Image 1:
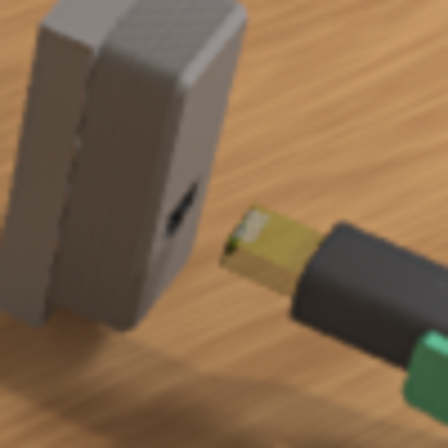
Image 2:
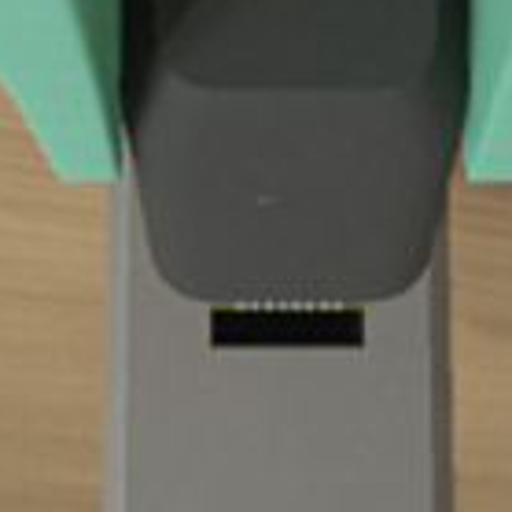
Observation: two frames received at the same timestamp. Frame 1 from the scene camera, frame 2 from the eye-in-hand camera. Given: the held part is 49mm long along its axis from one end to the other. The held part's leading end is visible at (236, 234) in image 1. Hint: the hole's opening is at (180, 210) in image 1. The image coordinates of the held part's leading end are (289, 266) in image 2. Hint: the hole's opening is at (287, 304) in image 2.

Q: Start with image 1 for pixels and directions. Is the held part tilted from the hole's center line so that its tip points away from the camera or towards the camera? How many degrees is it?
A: towards, 0.3°
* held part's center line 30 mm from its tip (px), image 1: (391, 303)
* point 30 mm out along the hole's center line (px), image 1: (333, 278)
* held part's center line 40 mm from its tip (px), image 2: (293, 60)
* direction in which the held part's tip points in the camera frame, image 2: [0.01, 0.21, 0.98]
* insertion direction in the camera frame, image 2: [0.00, 0.21, 0.98]
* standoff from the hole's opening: 0.011 m
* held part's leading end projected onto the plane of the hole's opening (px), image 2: (287, 306)
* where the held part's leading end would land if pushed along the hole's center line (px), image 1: (180, 209)
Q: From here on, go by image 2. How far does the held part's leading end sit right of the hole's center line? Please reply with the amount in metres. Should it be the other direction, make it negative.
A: 0.000
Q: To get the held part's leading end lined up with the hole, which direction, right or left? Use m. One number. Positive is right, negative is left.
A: 0.000
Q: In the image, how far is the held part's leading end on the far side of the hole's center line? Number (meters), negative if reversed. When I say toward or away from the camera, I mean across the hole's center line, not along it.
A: 0.000
